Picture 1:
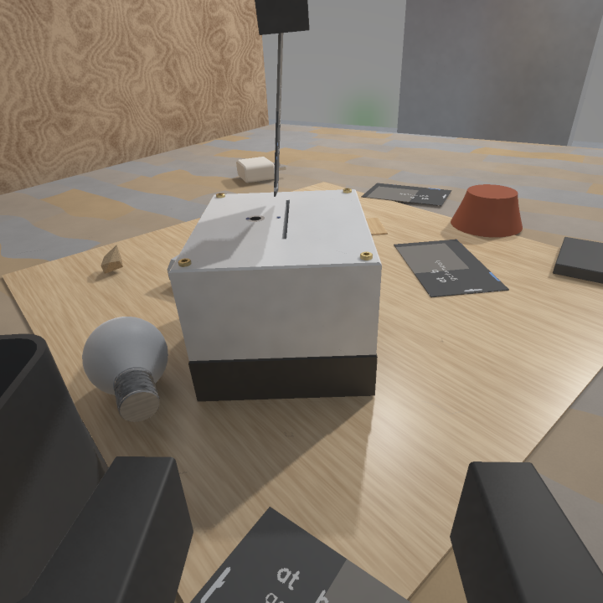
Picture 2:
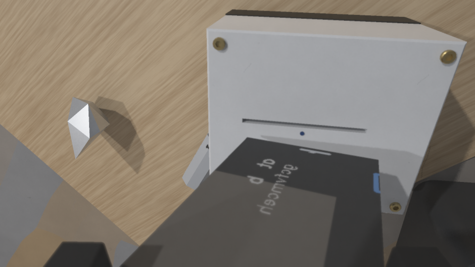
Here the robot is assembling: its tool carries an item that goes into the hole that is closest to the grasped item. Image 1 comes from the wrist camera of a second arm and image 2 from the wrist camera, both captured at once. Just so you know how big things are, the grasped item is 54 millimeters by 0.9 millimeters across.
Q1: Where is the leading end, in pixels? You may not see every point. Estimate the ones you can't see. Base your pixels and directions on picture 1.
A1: (276, 193)
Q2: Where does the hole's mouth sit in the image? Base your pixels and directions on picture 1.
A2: (286, 217)
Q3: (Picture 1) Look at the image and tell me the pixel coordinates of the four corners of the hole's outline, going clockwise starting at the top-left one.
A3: (286, 200), (289, 200), (286, 238), (281, 239)
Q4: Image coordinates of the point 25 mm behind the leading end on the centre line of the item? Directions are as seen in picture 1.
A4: (277, 137)
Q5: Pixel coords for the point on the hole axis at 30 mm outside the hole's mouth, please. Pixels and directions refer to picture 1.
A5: (282, 155)
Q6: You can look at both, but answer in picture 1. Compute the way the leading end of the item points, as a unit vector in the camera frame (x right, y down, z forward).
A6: [-0.05, 0.95, 0.30]
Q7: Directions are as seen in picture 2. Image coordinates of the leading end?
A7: (308, 148)
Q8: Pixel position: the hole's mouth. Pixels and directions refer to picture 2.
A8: (303, 125)
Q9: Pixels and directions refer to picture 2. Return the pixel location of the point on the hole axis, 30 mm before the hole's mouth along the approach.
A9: (307, 162)
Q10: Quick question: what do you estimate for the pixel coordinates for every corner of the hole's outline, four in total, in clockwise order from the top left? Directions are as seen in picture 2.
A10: (242, 118), (366, 129), (365, 133), (242, 122)
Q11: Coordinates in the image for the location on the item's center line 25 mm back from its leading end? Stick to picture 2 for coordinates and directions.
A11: (295, 176)
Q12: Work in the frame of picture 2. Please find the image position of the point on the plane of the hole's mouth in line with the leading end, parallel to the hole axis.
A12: (306, 133)
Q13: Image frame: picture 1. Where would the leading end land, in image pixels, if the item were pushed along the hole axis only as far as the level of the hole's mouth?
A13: (278, 219)
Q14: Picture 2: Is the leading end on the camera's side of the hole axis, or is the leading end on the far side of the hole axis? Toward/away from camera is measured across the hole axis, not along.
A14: far side
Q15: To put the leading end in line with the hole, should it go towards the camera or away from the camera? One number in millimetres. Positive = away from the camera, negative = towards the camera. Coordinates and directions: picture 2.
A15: -4.3
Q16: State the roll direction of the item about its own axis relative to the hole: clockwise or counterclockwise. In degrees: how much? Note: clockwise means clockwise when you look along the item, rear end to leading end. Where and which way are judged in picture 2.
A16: 2° counterclockwise
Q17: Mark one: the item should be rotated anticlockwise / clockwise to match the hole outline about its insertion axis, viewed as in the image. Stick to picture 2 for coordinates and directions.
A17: clockwise
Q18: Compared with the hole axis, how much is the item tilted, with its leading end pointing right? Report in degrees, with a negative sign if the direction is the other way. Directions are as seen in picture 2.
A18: 13
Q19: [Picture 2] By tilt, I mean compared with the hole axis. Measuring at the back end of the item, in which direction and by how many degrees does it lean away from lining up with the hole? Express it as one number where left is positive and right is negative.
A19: +13°
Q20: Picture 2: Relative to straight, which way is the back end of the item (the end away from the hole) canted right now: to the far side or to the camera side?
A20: Camera side
